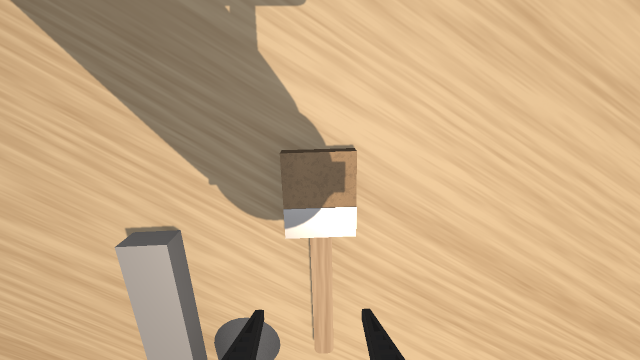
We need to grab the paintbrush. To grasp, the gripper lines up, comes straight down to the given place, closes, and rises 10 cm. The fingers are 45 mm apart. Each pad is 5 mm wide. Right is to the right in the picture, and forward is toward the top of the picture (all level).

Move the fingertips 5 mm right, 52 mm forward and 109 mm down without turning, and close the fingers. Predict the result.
A finger hits the paintbrush on the way in.

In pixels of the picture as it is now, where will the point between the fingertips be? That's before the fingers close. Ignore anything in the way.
(319, 153)

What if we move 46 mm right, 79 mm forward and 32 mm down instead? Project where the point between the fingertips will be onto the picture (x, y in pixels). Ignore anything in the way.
(405, 132)

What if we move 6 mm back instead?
(313, 325)
